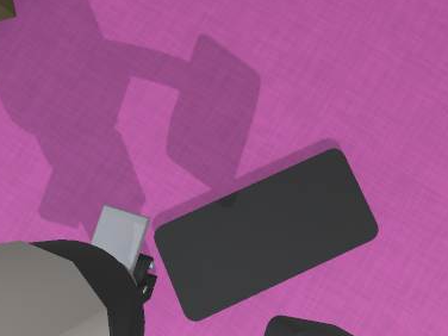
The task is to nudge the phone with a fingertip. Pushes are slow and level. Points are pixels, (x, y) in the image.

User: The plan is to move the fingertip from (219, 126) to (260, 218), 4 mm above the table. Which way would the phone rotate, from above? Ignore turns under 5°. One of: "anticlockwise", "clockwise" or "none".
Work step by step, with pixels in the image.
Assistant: In the image, it goes mostly down.
The center of mass is at (266, 232).
The push's line passes through the center of mass.
Pushing down, through the center of mass, slides it with almost no turn.
Answer: none
